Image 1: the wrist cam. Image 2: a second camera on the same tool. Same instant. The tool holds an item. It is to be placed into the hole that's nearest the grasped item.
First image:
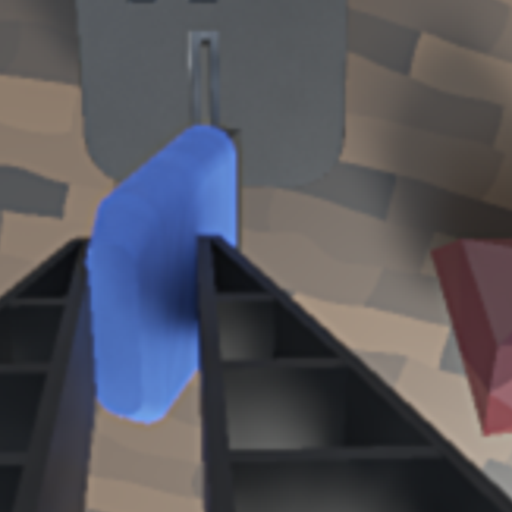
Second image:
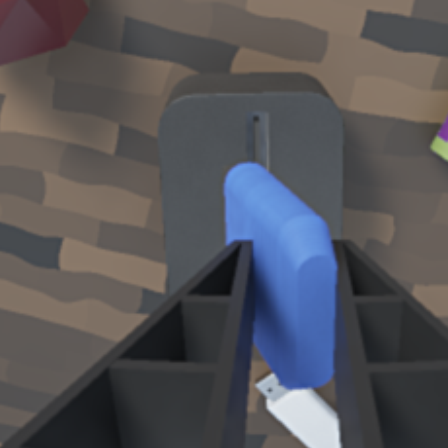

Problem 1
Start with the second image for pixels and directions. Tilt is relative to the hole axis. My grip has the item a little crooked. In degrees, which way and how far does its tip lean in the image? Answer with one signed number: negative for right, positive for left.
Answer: 16°

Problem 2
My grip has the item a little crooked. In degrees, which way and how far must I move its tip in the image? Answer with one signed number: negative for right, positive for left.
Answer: -16°

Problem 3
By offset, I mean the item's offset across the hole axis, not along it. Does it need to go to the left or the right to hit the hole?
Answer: right

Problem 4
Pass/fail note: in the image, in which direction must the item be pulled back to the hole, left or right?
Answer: Right

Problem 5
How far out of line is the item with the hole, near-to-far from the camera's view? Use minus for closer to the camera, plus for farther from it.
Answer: -3.8 mm

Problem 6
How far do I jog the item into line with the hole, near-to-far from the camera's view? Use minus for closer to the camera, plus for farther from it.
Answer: +3.8 mm
